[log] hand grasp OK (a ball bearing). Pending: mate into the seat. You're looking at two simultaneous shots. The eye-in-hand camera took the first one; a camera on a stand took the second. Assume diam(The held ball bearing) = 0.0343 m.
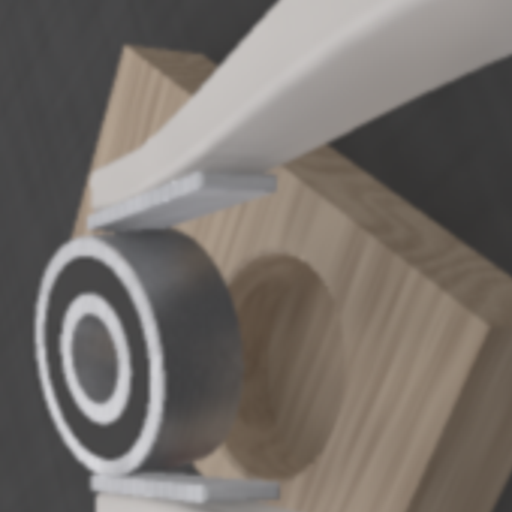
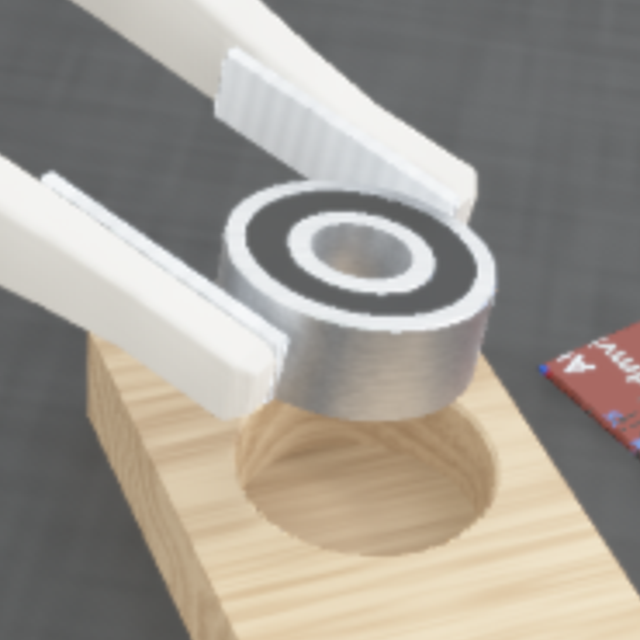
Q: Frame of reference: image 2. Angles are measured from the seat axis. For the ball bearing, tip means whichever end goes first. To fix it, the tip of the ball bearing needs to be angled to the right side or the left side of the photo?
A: It needs to be angled to the right side.

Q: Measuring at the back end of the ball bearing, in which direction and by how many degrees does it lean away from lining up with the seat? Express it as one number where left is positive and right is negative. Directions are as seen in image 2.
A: -4.5°

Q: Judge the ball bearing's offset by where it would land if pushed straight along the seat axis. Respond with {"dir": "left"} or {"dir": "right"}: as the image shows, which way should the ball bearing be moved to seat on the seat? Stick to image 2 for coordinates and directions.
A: {"dir": "right"}

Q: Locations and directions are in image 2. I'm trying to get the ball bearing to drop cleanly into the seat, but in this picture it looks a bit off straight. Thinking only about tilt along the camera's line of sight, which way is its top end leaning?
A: Away from the camera

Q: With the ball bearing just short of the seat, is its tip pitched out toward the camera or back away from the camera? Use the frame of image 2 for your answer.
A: Out toward the camera

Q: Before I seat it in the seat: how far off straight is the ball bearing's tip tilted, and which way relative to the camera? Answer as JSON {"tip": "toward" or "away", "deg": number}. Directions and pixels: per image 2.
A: {"tip": "toward", "deg": 7.1}
